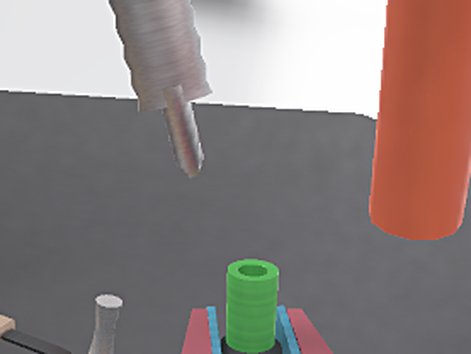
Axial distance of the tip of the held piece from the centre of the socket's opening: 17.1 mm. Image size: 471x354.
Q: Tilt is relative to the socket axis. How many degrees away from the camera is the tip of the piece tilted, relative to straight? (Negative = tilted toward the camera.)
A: 8°

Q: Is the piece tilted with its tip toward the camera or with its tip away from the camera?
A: It's tilted 8° with its tip away from the camera.

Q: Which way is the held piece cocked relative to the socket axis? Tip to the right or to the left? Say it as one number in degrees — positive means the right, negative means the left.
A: 13

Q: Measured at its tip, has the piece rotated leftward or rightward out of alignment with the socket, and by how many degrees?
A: Rightward, 13°

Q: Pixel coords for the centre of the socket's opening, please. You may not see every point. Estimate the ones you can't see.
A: (253, 269)

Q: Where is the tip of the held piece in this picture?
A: (193, 175)

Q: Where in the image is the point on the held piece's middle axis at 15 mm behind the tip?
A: (172, 89)

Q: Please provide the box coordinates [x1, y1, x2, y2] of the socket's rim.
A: [238, 263, 268, 276]

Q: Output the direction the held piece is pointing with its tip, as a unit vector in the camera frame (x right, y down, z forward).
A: [0.23, 0.86, 0.45]

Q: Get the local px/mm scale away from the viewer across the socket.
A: 2.4

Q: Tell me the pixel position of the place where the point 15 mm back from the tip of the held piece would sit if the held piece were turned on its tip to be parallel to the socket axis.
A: (193, 84)

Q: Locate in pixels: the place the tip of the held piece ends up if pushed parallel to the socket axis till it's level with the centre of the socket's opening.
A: (192, 269)
